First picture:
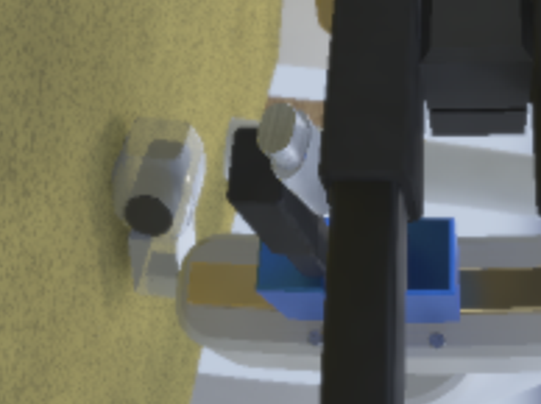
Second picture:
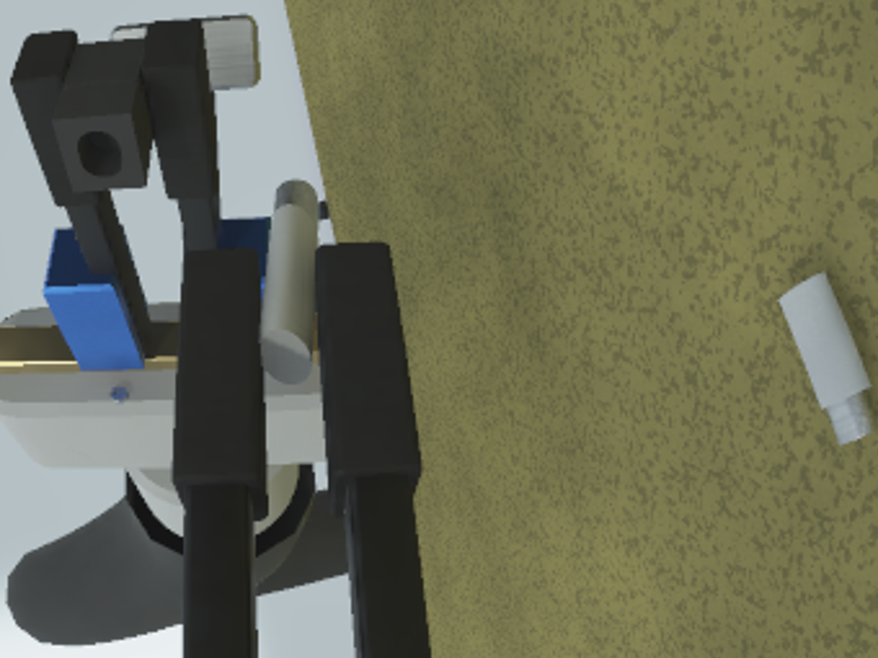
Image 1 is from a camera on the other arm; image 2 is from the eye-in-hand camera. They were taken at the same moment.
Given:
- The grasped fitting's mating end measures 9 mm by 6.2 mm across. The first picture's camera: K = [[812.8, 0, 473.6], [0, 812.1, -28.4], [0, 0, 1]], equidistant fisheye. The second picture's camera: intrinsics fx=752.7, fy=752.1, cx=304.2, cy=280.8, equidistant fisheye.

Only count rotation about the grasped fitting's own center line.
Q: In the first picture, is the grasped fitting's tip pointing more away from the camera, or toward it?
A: toward

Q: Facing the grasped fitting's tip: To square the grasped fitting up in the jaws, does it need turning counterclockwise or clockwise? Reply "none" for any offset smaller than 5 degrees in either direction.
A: counterclockwise
